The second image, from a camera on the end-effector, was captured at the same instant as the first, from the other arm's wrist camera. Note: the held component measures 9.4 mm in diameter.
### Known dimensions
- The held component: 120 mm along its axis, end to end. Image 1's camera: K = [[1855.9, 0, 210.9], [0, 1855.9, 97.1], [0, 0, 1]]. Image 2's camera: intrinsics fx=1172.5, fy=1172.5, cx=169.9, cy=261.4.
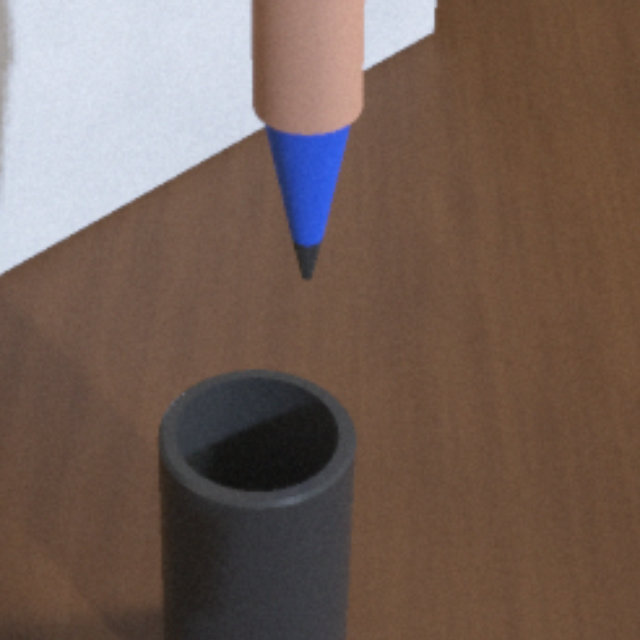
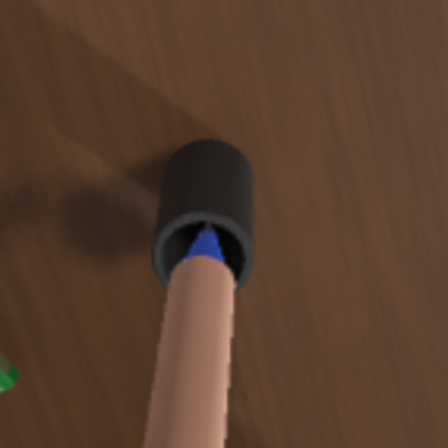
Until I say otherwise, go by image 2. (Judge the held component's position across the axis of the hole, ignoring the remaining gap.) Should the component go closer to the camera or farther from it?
Farther
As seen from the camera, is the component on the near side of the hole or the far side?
near
